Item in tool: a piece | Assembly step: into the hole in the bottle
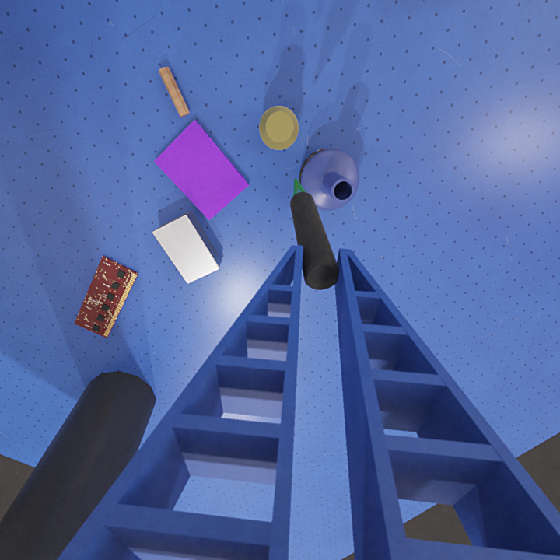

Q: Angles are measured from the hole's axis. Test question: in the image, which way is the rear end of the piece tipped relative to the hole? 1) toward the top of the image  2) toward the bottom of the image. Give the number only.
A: 2
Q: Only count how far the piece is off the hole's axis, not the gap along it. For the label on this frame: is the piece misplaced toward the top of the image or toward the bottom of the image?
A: Top
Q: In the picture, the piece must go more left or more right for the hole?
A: More right
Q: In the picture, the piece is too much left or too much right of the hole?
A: Too much left
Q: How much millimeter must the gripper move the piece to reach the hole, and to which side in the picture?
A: 29.4 mm to the right
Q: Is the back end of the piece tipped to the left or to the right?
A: right
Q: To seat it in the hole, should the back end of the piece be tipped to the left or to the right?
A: left
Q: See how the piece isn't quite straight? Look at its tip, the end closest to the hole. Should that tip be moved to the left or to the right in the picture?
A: Right
